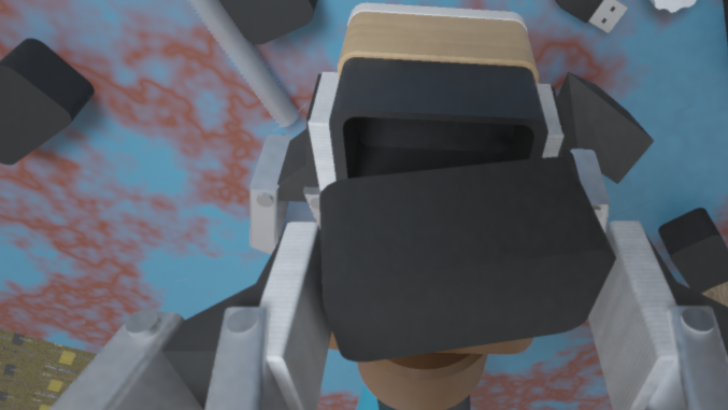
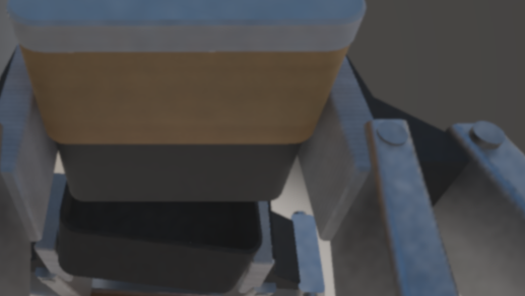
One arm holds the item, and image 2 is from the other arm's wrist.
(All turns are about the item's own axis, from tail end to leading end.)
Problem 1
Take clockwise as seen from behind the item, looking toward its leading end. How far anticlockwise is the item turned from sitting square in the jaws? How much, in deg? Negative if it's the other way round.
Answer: -1
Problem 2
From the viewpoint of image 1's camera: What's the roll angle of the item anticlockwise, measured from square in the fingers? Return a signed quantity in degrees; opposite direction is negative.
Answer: -1
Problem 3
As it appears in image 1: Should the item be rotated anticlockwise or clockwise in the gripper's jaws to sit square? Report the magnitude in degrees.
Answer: 1° anticlockwise
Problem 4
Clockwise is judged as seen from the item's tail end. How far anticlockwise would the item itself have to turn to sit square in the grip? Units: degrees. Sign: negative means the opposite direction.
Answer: 1
